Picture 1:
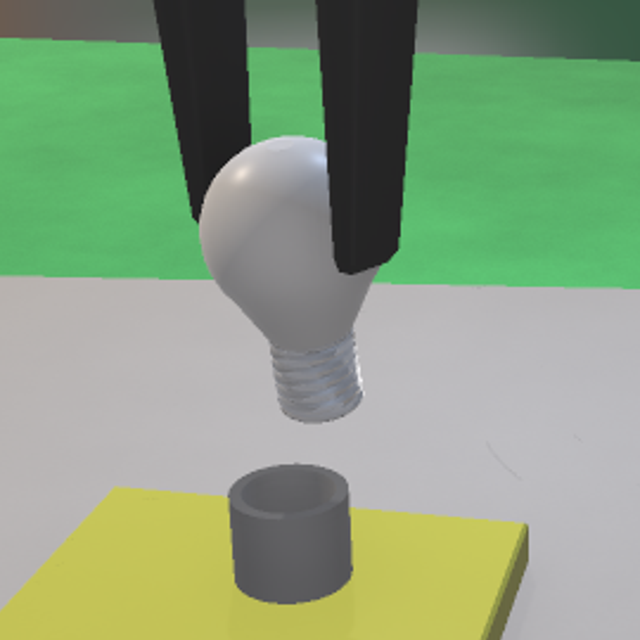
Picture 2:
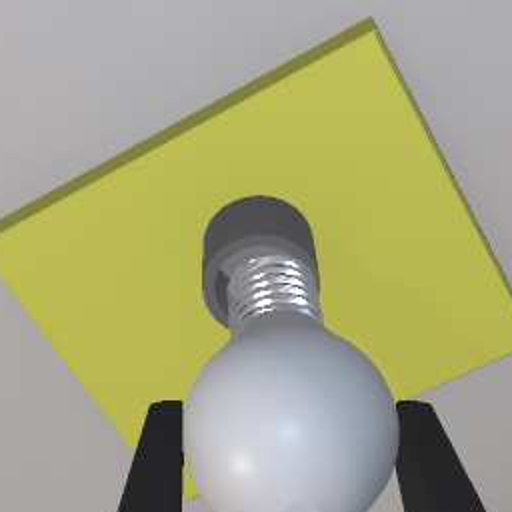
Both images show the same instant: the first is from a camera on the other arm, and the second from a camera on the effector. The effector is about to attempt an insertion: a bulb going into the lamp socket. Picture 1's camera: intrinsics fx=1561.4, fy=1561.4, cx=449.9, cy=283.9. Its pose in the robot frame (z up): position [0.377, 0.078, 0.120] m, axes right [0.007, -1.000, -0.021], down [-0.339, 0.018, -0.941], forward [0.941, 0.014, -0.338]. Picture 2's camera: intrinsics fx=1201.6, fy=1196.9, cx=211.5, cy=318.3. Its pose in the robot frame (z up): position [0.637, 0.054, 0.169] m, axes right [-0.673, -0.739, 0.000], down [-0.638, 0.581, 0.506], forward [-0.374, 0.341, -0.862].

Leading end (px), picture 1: (321, 401)
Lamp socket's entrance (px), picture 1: (288, 490)
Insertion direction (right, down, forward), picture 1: [0.02, 0.94, 0.34]
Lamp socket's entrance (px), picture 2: (261, 287)
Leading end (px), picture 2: (271, 288)
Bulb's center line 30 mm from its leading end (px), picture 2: (292, 453)
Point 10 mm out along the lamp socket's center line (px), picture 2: (263, 323)
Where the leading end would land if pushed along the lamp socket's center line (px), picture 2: (267, 247)
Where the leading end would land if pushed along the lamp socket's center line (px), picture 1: (325, 476)

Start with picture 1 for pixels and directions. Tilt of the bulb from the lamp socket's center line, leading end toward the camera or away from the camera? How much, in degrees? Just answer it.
Away, 8°

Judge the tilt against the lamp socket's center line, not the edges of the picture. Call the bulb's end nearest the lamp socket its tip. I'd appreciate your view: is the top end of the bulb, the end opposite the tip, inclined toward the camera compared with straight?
Yes

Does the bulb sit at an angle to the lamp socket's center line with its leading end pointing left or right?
Right

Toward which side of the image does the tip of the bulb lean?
Right

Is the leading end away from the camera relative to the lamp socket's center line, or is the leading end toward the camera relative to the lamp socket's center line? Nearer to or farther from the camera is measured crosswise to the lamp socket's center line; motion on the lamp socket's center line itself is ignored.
Away

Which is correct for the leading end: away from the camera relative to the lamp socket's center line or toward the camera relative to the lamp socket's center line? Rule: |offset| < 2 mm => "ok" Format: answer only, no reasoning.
Away

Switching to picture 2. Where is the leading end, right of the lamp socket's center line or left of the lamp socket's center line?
Right

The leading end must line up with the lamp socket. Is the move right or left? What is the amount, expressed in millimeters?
Left, 1.4 mm
